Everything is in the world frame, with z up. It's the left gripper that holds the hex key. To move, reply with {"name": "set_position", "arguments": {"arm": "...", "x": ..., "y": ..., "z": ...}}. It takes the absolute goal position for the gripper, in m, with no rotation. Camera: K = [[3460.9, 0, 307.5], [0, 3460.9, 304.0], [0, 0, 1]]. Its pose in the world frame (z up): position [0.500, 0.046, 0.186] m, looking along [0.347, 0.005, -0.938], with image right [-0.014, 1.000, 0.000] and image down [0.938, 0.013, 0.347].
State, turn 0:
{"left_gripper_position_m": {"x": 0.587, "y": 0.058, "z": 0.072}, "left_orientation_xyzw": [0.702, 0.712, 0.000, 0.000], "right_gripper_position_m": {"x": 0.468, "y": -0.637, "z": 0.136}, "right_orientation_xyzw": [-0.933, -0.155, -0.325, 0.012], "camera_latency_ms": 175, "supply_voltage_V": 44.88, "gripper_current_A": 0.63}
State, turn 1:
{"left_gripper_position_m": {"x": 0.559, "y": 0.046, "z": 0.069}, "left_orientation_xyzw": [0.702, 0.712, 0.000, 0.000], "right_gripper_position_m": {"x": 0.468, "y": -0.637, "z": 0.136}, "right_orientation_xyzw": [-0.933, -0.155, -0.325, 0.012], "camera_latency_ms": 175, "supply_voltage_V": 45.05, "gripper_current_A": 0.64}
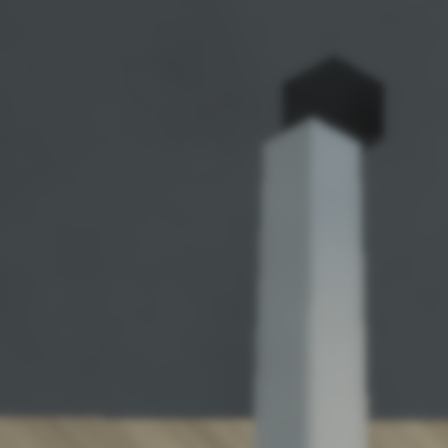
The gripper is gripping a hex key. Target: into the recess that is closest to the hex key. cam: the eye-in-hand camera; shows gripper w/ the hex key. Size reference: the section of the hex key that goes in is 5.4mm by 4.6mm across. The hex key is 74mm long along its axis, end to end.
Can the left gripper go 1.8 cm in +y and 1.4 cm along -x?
{"name": "set_position", "arguments": {"arm": "left", "x": 0.545, "y": 0.064, "z": 0.069}}
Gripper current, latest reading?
0.64 A
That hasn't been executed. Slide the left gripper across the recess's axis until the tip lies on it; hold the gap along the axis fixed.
{"name": "set_position", "arguments": {"arm": "left", "x": 0.559, "y": 0.047, "z": 0.069}}
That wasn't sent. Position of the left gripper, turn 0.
{"x": 0.587, "y": 0.058, "z": 0.072}
